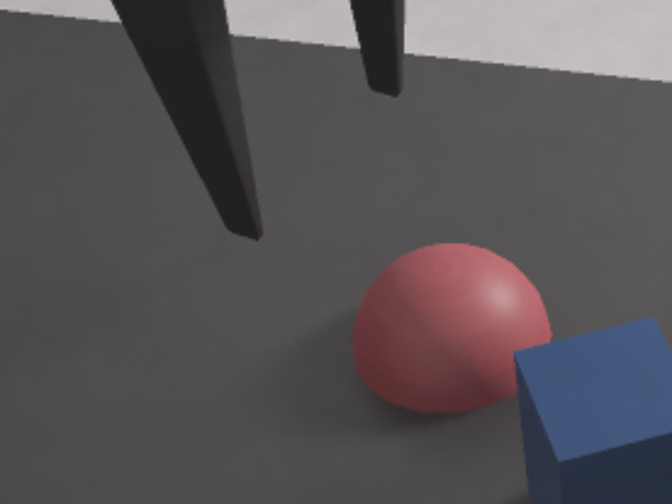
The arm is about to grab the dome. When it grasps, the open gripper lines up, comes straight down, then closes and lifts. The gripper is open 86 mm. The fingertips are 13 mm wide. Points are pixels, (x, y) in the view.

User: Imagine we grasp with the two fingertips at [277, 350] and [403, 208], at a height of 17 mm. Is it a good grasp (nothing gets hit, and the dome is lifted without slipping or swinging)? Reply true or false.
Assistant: false
